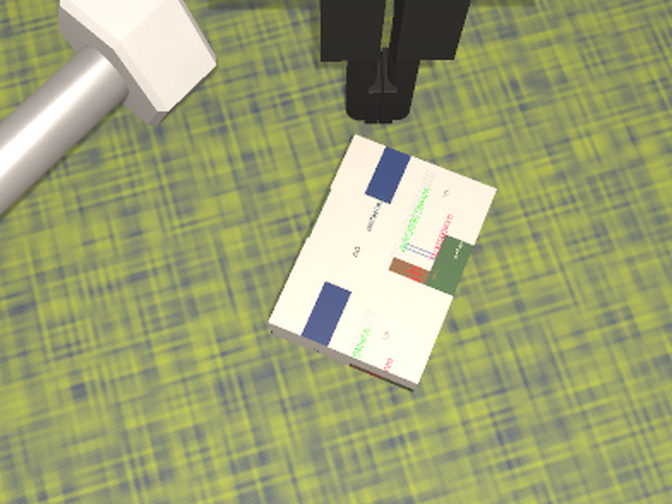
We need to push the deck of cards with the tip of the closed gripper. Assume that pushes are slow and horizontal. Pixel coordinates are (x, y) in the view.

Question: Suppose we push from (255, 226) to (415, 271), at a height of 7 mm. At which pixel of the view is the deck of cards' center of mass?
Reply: (383, 262)

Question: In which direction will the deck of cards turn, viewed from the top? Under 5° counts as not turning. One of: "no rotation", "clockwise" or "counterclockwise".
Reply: no rotation
